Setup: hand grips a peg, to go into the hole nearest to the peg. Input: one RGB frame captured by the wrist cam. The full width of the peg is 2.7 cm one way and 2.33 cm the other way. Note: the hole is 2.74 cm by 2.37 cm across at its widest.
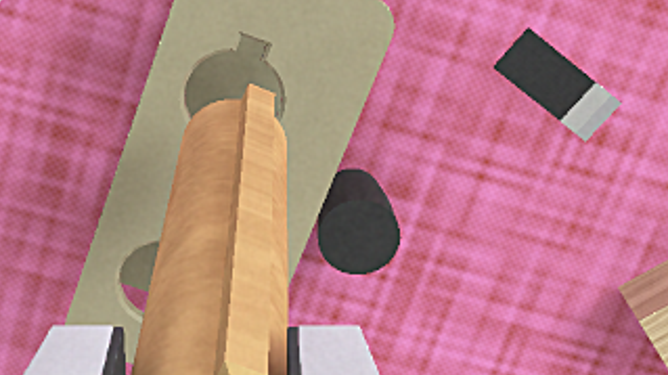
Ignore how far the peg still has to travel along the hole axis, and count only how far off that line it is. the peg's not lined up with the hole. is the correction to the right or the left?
to the left

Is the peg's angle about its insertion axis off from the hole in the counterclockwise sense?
No.

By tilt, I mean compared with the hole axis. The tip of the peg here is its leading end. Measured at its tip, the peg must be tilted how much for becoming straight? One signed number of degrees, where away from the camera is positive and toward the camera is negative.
+2°

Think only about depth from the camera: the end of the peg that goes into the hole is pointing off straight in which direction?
Toward the camera

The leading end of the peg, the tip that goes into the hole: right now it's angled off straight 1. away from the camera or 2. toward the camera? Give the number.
2

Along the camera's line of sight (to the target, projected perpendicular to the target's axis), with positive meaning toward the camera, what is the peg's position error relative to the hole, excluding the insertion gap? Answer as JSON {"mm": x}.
{"mm": -1.8}
